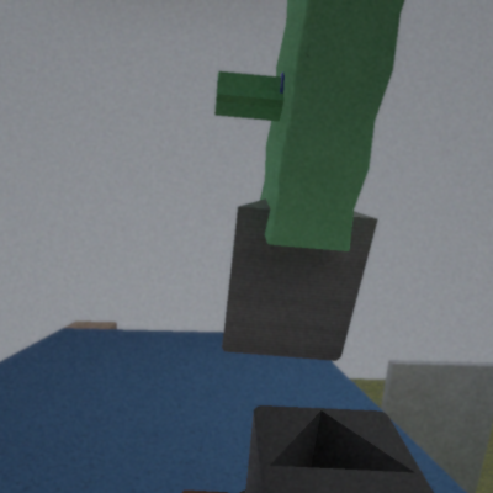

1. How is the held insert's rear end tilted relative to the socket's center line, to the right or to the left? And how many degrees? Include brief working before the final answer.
Tip at (277, 342)
30 mm back along its center line: (319, 110)
If it were straight, that would be at (304, 109)
The difference has a component of 15.5 px to the right
At about 8.35 px/mm, that's 15.5 / 8.35 = 1.9 mm
Its rear end leans asin(1.9 / 30) = 4° that way, so its tip points to the left
=> 4 deg right
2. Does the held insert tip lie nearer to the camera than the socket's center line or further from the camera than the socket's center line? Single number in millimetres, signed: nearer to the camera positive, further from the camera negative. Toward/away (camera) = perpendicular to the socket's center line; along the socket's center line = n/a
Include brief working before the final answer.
Tip at (277, 342), socket at (334, 446)
Gap along the axis ≈ 9.2 mm
Pushed straight in, it lands at (271, 396)
Its miss has a component of 40.8 px further from the camera
Scale that way ≈ 3.09 px/mm
Offset = 40.8 / 3.09 = 13.2 mm
=> -13.2
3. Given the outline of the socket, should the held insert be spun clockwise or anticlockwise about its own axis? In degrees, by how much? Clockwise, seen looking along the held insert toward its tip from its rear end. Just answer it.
1 deg clockwise
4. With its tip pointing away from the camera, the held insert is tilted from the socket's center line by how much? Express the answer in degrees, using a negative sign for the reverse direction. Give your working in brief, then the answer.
If it were straight, the held insert would be seen about 70° from end-on
It's seen about 67° from end-on
Its rear end leans 70 - 67 = 3° nearer to the camera, so its tip points further from the camera
=> +3
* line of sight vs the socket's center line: 60 deg
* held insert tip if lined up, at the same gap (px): (346, 386)
